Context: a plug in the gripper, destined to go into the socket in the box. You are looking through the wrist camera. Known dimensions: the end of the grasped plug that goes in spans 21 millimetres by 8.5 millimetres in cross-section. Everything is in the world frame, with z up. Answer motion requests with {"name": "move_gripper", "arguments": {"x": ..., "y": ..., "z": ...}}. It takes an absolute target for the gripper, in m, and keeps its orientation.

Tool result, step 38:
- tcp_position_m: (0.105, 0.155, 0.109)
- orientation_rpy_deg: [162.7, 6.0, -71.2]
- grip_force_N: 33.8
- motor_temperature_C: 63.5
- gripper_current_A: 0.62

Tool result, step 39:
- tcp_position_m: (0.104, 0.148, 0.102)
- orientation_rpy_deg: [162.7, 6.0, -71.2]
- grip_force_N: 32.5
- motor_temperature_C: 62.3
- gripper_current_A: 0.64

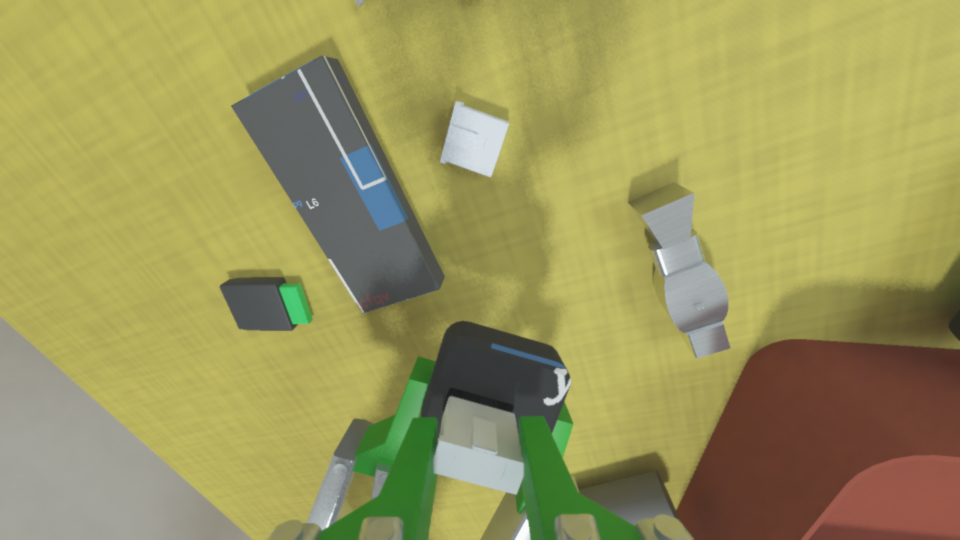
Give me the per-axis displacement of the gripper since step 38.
(-0.001, -0.007, -0.007)
